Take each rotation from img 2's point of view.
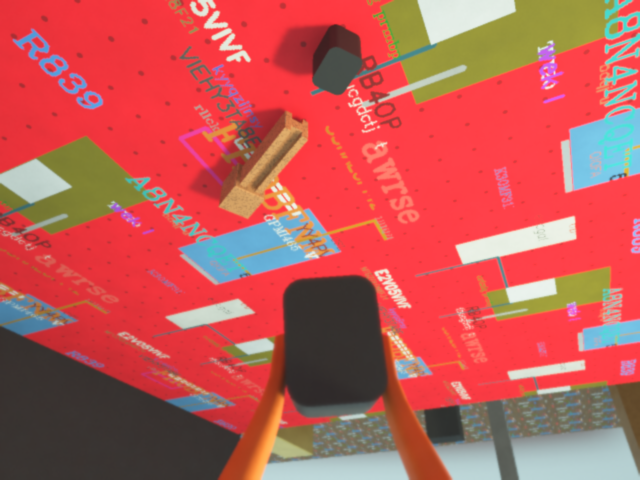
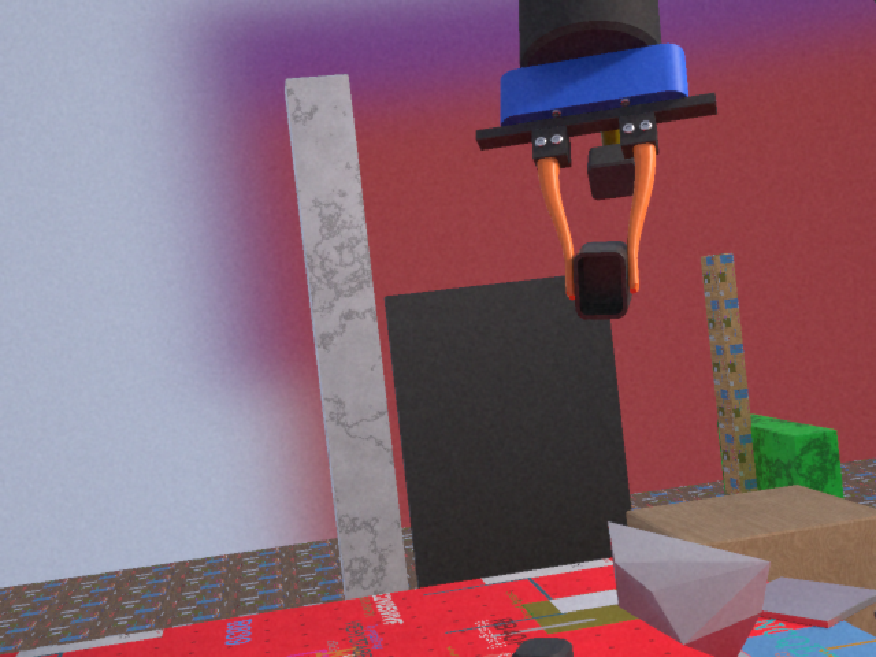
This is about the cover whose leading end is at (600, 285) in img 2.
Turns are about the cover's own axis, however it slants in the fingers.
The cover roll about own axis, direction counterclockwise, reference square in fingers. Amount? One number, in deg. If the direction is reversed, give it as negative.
-5
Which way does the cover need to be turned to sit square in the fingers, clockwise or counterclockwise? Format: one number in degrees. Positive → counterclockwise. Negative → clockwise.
5
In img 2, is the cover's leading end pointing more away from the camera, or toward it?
Toward
